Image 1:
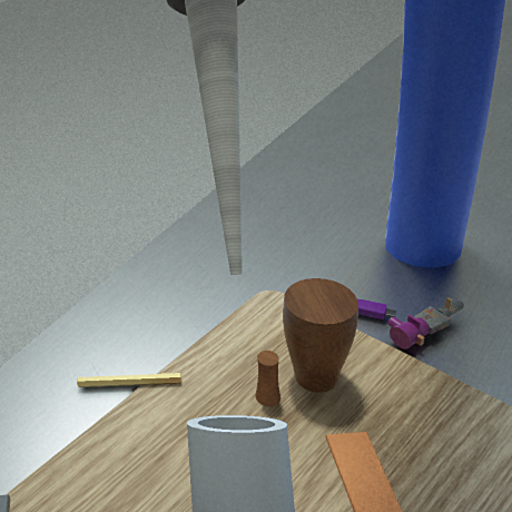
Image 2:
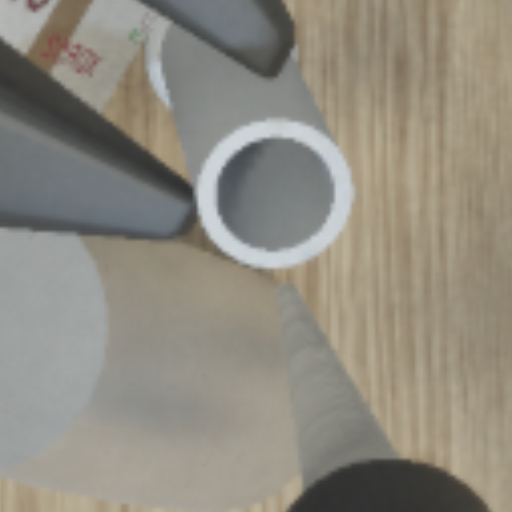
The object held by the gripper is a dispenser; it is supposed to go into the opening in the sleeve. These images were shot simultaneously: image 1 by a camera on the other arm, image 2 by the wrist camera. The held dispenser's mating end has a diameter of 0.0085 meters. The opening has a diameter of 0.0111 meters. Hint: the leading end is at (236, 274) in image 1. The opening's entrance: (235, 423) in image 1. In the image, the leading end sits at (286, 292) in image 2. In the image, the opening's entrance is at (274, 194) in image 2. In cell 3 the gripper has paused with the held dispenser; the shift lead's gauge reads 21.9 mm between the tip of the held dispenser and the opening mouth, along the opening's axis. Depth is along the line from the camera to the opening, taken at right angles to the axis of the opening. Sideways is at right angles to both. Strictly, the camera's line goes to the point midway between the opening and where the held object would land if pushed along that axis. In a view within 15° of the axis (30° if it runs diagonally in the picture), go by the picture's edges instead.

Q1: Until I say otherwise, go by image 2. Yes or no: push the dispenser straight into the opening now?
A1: No. Move the dispenser 1.9 mm right. Then guide it straight in.
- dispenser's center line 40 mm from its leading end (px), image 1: (213, 30)
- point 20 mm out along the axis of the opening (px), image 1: (225, 287)
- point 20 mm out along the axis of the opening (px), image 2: (305, 275)
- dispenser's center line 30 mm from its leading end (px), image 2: (343, 449)
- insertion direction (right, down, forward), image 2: [0.01, -0.24, 0.97]
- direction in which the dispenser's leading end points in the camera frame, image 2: [0.01, -0.22, 0.98]
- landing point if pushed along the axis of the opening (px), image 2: (255, 201)
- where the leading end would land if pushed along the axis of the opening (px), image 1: (248, 424)
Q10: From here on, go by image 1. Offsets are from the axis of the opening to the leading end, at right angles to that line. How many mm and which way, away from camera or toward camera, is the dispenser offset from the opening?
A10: 0.8 mm toward the camera.
